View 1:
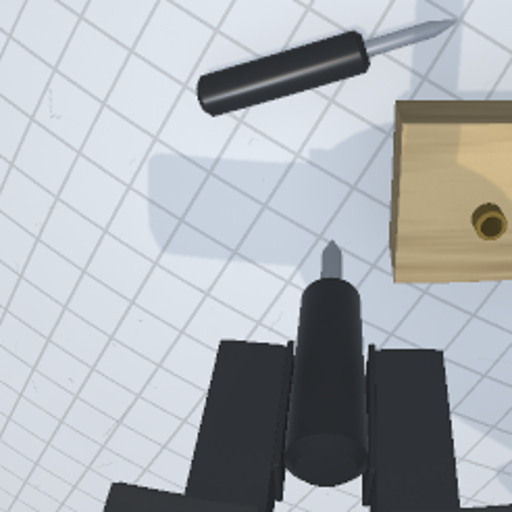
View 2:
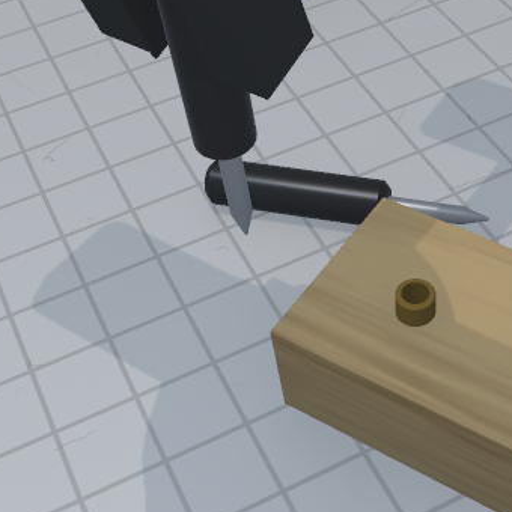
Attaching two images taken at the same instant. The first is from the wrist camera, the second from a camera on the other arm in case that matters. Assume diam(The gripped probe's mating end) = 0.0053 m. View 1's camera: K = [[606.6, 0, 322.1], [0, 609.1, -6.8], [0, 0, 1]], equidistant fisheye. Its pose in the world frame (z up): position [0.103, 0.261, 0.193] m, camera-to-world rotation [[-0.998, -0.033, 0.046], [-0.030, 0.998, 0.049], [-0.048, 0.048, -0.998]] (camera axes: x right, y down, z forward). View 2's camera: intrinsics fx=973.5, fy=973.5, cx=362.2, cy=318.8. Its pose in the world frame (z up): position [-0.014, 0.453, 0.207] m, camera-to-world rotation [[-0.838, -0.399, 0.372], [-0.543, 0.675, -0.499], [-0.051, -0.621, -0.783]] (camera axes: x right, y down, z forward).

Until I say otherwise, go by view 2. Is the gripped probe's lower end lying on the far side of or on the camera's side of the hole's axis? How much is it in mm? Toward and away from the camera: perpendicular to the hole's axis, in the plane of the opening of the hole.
25 mm to the far side

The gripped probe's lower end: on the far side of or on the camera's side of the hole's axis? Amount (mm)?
25 mm to the far side

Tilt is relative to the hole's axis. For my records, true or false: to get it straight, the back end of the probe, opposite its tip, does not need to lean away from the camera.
False

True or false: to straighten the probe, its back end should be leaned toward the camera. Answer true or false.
false

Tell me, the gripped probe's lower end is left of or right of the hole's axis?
left
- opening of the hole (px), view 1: x=491, y=226
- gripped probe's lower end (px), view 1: x=332, y=240
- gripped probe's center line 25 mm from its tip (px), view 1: x=331, y=287
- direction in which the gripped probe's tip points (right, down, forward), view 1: [0.03, -0.08, 1.00]
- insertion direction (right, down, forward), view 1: [0.05, -0.05, 1.00]
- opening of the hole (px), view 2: x=415, y=293
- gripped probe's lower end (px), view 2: x=246, y=233
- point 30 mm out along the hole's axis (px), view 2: x=414, y=198
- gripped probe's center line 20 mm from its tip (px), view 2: x=233, y=175
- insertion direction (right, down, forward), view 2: [0.05, 0.62, 0.78]
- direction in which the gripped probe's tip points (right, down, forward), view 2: [0.05, 0.59, 0.81]
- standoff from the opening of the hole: 0 mm
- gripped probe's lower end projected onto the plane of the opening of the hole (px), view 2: x=246, y=234
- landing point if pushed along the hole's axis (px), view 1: x=332, y=240
